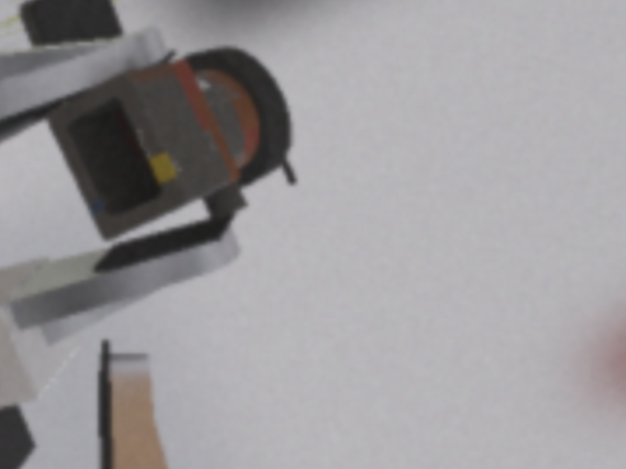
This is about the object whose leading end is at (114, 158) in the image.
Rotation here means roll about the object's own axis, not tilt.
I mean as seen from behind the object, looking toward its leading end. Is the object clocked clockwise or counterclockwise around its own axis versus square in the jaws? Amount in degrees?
Clockwise, 9°
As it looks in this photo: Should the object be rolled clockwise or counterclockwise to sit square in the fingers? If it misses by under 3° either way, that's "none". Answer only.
Clockwise
